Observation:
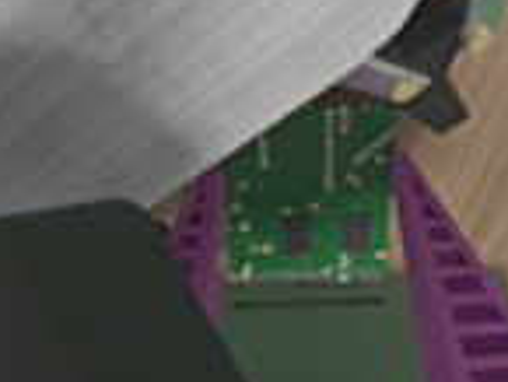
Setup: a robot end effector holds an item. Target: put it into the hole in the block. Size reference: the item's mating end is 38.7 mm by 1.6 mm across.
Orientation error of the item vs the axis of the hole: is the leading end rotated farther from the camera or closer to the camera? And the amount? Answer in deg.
0 degrees
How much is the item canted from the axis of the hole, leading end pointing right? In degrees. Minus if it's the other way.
0
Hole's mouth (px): [308, 303]
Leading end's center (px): [308, 279]
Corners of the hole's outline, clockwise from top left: [231, 302], [384, 297], [385, 303], [231, 307]
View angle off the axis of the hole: 44 degrees
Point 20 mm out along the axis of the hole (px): [307, 245]
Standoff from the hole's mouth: 9 mm
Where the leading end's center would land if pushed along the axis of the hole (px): [308, 303]
